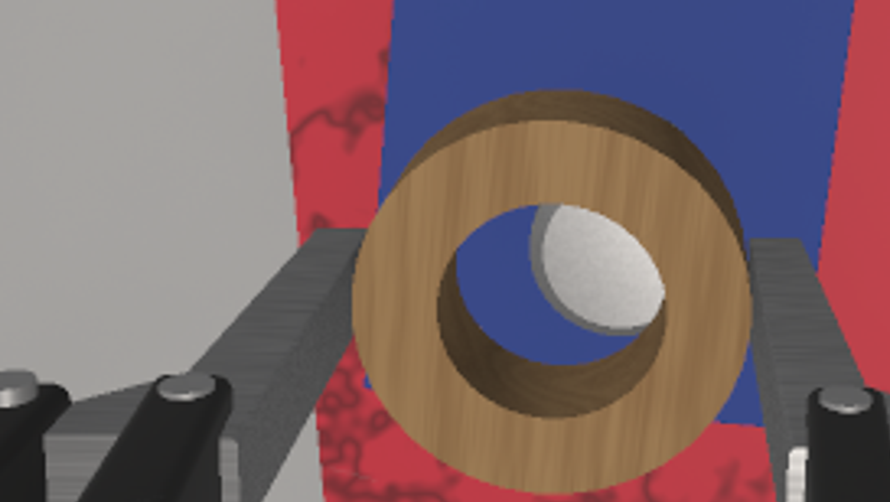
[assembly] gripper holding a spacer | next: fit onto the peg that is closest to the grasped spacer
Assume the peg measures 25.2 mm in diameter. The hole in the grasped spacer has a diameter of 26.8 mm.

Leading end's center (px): [562, 267]
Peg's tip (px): [621, 253]
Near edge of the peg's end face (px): [631, 178]
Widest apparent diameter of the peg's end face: 156 px
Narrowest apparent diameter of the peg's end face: 148 px
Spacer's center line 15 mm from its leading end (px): [552, 313]
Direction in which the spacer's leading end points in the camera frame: [-0.01, -0.24, 0.97]
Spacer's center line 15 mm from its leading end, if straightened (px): [554, 308]
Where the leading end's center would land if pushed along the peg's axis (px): [568, 234]
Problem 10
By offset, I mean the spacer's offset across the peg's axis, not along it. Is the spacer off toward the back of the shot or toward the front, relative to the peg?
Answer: Toward the front
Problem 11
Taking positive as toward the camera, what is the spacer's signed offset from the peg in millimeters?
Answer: +1.8 mm
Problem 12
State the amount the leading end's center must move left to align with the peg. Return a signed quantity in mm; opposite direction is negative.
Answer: -7.4
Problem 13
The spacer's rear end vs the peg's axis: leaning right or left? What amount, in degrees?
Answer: Left, 1 deg
